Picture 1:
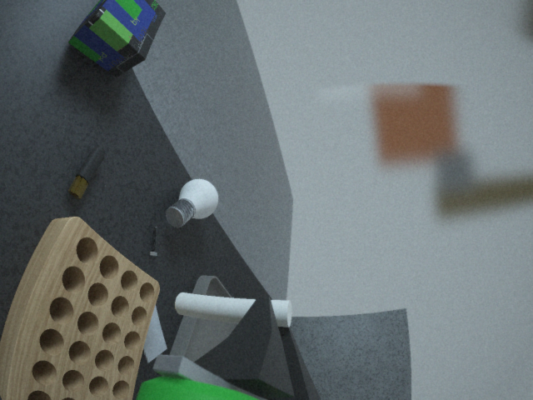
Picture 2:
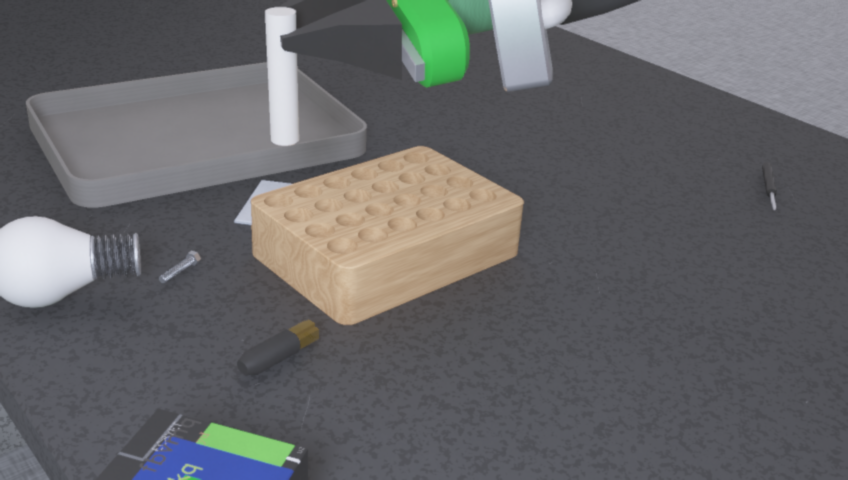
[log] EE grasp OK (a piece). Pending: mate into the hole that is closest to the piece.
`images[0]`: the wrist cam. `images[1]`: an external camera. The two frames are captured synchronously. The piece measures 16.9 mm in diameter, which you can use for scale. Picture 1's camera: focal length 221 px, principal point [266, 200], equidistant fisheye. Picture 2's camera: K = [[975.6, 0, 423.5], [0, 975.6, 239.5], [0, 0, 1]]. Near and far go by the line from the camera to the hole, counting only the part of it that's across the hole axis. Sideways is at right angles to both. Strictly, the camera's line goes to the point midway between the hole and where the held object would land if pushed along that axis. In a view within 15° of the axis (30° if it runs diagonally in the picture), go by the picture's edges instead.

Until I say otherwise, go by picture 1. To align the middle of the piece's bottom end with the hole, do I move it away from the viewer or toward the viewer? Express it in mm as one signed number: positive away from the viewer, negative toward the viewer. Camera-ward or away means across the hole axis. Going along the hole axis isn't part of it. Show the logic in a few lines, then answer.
Picture 1: tip at [181, 303], hole at [147, 292]
Picture 2: tip at [285, 140], hole at [278, 200]
Let g be the gap along the axis, d the offset away from picture 1's camera, and s the offset downward in picture 1
s ≈ 3.2 mm
In picture 1 it looks 25.8 mm out along the axis: 0.7 g + 0.72 d - 0.01 s = 25.8
In picture 2 it looks 4.8 mm across the axis (right is positive): -0.72 d + 0.7 s = 4.8
Solving: g = 40.6 mm, d = -3.6 mm
So: 3.6

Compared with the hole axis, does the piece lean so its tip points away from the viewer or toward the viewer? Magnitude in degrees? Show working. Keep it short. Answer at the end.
If it were straight, the piece would be seen about 53° from end-on
It's seen about 54° from end-on
Its rear end leans 54 - 53 = 1° away from the viewer, so its tip points toward the viewer
So: 1° toward
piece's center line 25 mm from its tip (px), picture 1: [210, 307]
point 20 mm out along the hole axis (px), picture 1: [164, 296]
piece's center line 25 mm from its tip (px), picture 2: [283, 101]
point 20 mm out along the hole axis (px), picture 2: [277, 171]
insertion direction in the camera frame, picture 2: [-0.05, 0.86, 0.50]
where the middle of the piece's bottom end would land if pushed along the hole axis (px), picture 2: [286, 200]
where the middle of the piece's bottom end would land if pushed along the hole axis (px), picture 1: [143, 295]
